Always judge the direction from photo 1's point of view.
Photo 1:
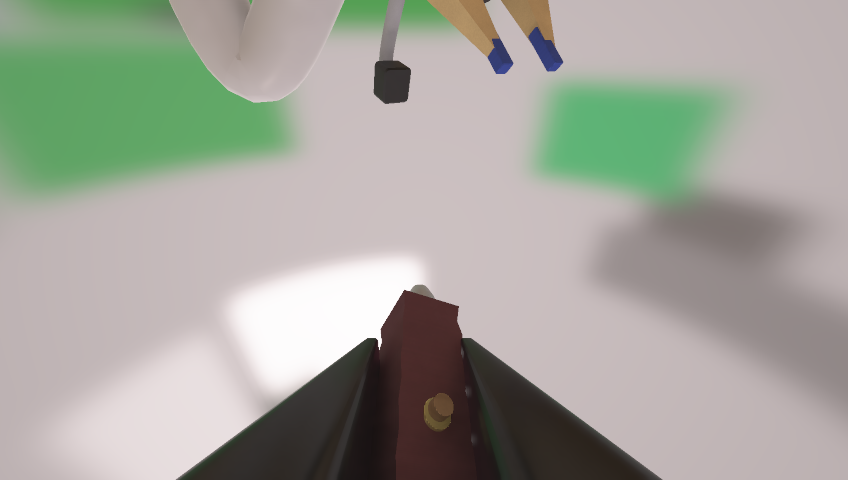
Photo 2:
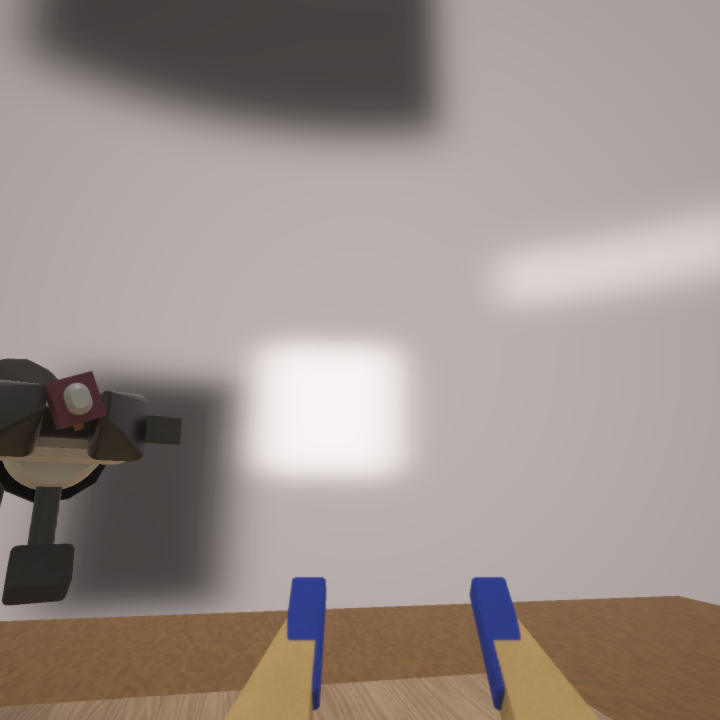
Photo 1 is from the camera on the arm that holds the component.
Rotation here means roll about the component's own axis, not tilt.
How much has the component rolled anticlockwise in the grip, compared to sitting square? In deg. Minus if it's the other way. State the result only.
-24

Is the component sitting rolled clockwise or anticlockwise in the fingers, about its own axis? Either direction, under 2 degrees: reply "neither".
Clockwise
